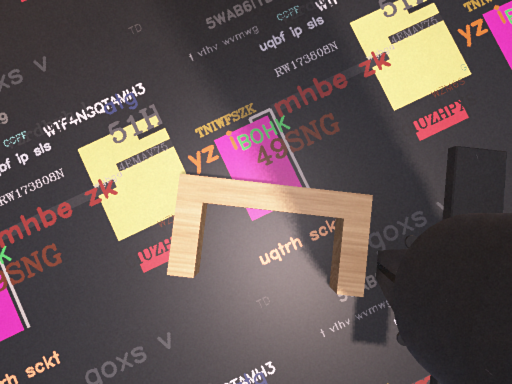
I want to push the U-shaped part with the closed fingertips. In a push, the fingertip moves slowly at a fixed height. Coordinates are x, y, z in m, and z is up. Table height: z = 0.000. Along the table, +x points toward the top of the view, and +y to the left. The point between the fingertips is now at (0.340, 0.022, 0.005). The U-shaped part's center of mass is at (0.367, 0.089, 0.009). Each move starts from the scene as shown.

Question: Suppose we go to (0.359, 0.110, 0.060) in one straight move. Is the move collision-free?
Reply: No

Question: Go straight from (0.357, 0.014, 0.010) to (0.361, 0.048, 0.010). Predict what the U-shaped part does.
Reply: It slides along with almost no turn.

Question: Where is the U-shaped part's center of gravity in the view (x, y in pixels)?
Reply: (271, 218)

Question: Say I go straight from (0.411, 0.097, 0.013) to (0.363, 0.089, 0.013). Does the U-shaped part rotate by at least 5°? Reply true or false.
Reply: false

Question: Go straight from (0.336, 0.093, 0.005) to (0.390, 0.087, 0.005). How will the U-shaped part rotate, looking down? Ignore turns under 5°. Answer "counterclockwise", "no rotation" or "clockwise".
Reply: no rotation

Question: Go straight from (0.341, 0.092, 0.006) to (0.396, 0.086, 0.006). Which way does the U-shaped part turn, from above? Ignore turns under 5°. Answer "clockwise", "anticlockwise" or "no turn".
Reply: no turn

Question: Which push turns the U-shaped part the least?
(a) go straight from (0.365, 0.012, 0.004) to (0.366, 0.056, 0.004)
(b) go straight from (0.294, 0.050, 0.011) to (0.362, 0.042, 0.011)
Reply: (a)

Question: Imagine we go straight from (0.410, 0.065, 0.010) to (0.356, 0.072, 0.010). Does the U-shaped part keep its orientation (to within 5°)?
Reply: No.

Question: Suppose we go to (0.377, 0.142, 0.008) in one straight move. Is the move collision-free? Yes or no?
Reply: No

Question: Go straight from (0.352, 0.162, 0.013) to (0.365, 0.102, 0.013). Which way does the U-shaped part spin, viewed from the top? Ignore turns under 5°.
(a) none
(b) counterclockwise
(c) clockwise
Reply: a
